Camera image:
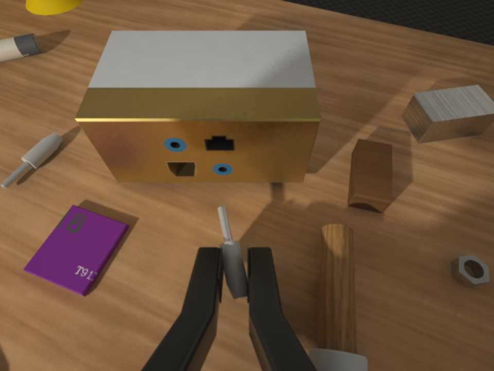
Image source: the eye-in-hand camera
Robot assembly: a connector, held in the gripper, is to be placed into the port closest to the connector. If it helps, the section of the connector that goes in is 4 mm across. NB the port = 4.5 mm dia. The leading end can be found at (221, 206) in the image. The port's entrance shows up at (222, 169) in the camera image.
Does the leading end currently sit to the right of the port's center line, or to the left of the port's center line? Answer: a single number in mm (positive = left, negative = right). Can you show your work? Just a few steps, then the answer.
Leading end at (221, 206), port at (222, 169)
Gap along the axis ≈ 22.0 mm
Pushed straight in, it lands at (223, 168)
Its miss has a component of 0.6 px right
Scale that way ≈ 1.96 px/mm
Offset = 0.6 / 1.96 = 0.3 mm
Answer: -0.3
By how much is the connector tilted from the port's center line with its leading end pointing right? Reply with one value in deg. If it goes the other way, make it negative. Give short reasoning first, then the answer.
Leading end at (221, 206)
30 mm back along its center line: (234, 270)
If it were straight, that would be at (218, 270)
The difference has a component of 17.0 px right
At about 2.36 px/mm, that's 17.0 / 2.36 = 7.2 mm
Its back end leans asin(7.2 / 30) = 14° that way, so its leading end points left
Answer: -14
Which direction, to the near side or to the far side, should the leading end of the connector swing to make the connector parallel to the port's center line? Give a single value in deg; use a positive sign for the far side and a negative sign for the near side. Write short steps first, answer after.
If it were straight, the connector would be seen about 62° from end-on
It's seen about 70° from end-on
Its back end leans 70 - 62 = 8° to the far side, so its leading end points to the near side
Answer: 8
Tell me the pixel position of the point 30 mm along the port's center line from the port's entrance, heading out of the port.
(219, 222)
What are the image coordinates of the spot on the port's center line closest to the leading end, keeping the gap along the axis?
(220, 207)
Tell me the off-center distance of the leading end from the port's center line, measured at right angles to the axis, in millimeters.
0.8 mm
